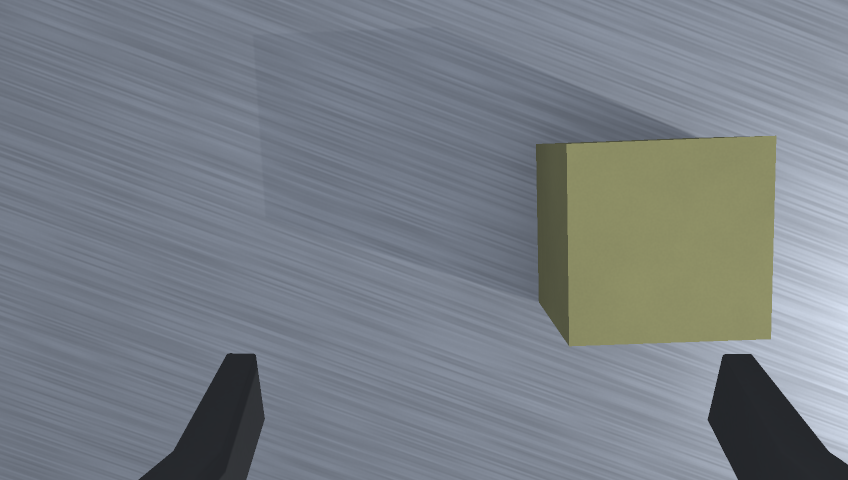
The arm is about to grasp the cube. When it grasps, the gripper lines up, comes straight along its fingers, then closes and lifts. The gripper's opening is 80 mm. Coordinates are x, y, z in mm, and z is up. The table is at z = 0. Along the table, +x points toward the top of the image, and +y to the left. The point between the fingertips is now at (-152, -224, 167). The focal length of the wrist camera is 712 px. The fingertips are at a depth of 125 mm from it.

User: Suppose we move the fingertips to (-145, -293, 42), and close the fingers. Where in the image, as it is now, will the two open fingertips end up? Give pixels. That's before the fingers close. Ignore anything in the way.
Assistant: (541, 248) and (772, 248)

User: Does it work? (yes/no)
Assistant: yes

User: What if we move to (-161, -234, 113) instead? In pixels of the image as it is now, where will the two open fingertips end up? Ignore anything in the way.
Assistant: (350, 351) and (666, 351)

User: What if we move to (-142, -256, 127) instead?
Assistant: (440, 286) and (788, 286)
